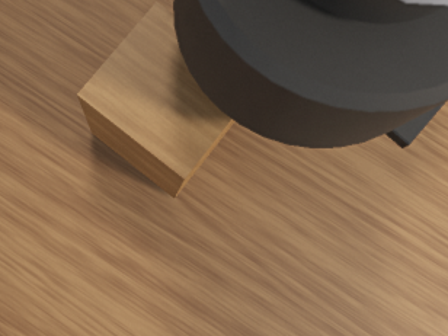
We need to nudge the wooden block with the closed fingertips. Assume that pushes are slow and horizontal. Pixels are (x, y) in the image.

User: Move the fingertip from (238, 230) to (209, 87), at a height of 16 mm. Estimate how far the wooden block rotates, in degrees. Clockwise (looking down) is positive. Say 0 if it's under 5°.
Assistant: -34
